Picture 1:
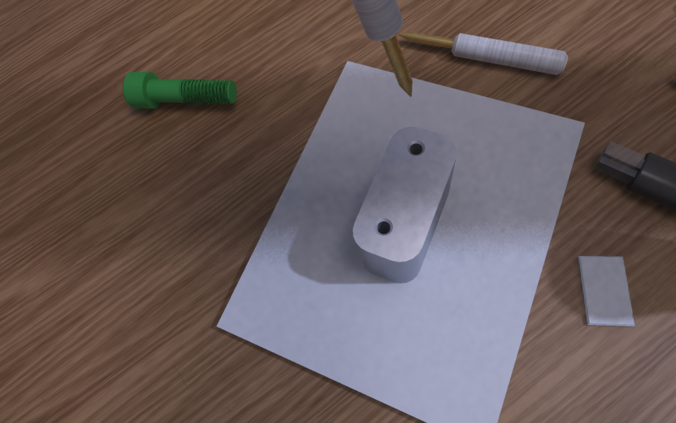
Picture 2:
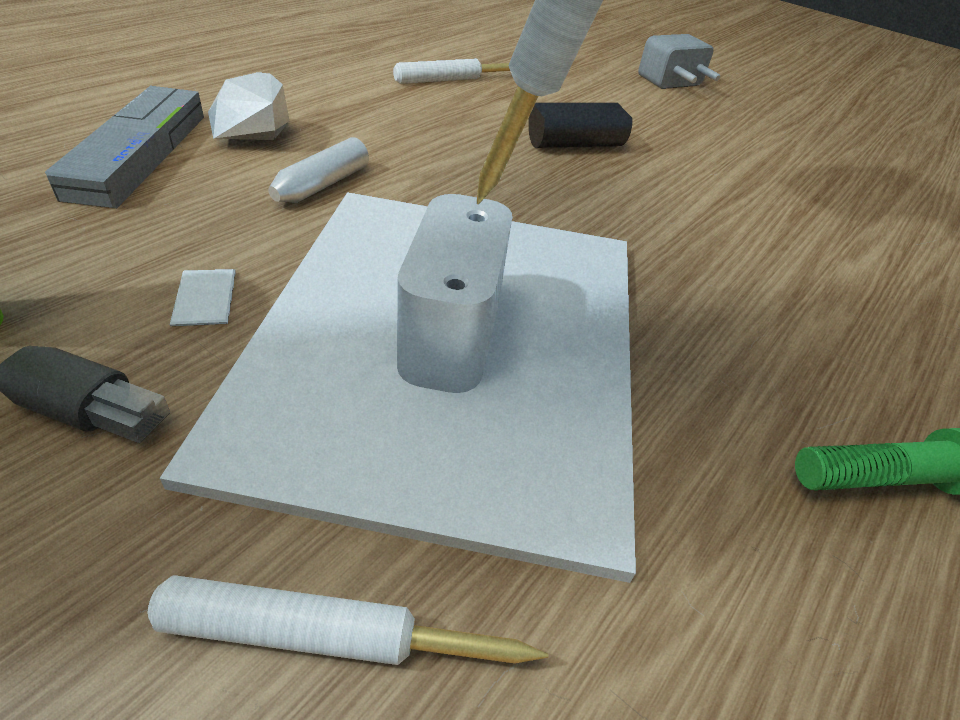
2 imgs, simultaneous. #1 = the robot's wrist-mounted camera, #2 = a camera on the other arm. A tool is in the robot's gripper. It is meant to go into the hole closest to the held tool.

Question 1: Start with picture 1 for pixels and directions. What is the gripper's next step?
Swing the tool's top 15 degrees to the right and 6 degrees nearer to the camera, pivoting on its lower end. Move the tool 2.3 mm to the right and 5.2 mm nearer to the camera. Then guide it straight in.
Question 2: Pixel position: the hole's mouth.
(416, 147)
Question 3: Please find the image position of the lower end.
(410, 96)
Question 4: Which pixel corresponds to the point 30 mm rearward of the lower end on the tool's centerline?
(384, 28)
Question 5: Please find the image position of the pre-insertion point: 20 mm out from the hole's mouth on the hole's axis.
(417, 119)
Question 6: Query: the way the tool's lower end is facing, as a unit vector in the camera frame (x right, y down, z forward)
[0.37, 0.45, 0.81]
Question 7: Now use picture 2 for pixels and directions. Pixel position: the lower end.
(477, 203)
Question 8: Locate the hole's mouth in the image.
(456, 281)
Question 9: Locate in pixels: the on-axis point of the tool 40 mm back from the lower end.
(555, 29)
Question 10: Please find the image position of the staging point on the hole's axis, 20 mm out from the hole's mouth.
(462, 216)
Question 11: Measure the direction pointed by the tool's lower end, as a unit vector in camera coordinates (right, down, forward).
[-0.36, 0.63, 0.69]
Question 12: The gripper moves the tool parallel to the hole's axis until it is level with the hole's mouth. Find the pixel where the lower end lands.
(467, 293)
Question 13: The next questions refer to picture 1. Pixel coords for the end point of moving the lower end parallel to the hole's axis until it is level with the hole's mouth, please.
(410, 136)
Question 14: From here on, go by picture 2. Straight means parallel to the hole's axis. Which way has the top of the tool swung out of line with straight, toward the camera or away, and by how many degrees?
Toward the camera, 2°
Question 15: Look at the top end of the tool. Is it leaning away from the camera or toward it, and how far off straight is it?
Toward the camera, 2 degrees
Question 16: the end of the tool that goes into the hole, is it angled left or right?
left
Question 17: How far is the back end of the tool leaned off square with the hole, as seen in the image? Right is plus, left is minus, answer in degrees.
16°
